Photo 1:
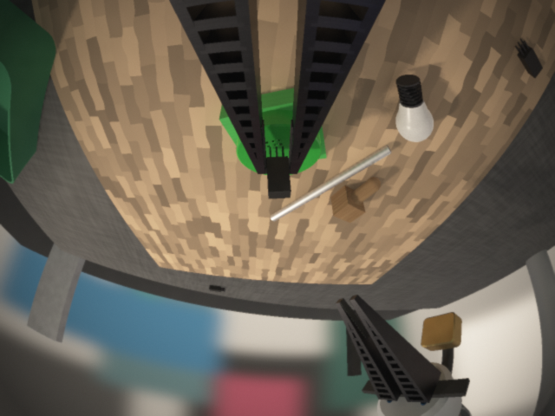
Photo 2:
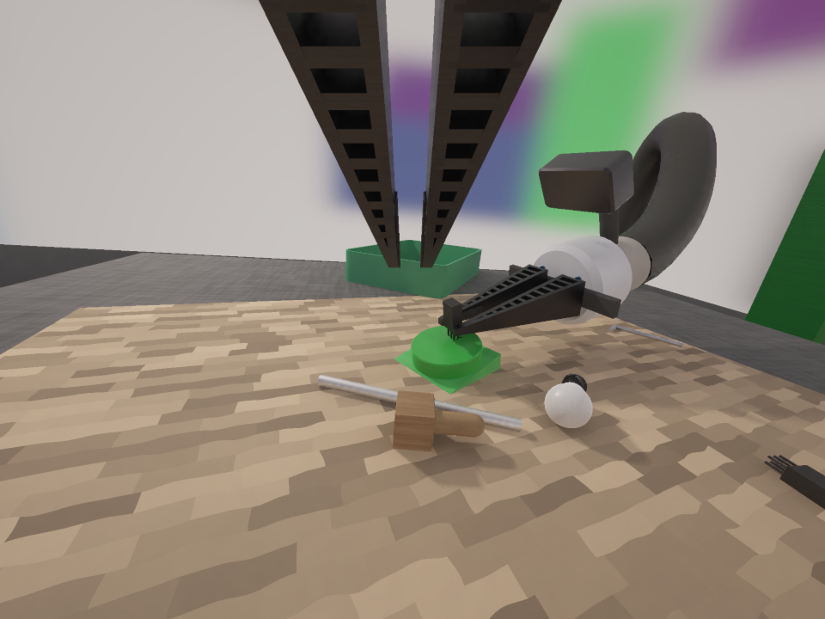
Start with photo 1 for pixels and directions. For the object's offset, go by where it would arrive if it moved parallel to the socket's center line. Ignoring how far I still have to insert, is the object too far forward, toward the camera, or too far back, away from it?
It's too far back.

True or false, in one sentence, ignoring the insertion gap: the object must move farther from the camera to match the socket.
False, it must not move farther from the camera.

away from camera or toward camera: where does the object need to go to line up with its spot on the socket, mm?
toward camera, 3.0 mm

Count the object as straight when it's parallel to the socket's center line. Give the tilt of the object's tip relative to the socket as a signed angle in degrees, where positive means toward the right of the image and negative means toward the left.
-2.2°

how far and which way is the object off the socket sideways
1.4 mm right

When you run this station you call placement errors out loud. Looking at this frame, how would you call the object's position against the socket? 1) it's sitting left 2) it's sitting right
2

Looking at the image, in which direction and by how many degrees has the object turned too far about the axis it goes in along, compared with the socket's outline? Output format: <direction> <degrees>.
clockwise 14.4

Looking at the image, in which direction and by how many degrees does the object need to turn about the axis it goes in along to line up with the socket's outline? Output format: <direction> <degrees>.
counterclockwise 14.4

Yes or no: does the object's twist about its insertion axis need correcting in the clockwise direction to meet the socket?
No
